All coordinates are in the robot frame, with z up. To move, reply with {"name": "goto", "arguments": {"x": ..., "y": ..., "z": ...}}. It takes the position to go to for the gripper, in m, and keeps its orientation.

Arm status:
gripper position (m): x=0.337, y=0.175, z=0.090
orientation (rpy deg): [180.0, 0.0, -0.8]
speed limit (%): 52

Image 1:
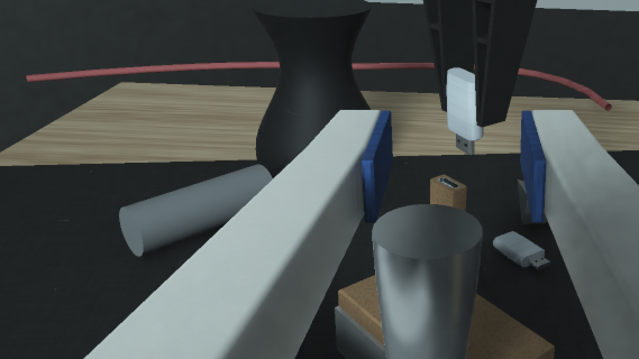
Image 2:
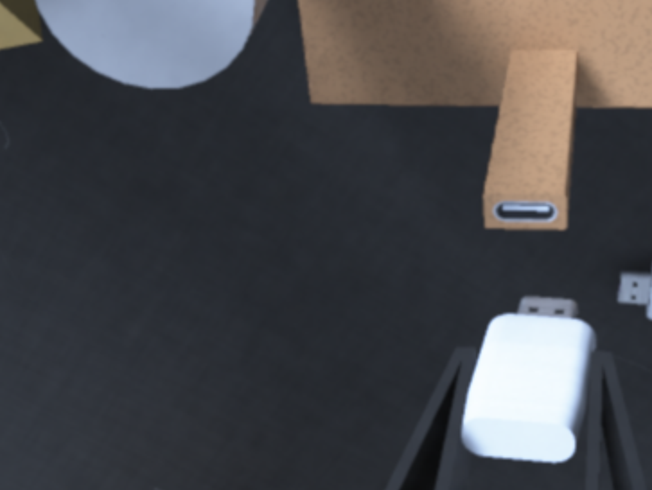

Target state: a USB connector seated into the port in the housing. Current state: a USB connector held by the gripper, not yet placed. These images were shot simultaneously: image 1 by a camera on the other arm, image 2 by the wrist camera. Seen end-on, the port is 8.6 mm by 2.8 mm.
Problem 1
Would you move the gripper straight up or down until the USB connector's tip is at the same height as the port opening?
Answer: {"name": "goto", "arguments": {"x": 0.337, "y": 0.175, "z": 0.082}}
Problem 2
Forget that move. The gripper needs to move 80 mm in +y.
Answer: {"name": "goto", "arguments": {"x": 0.337, "y": 0.255, "z": 0.090}}
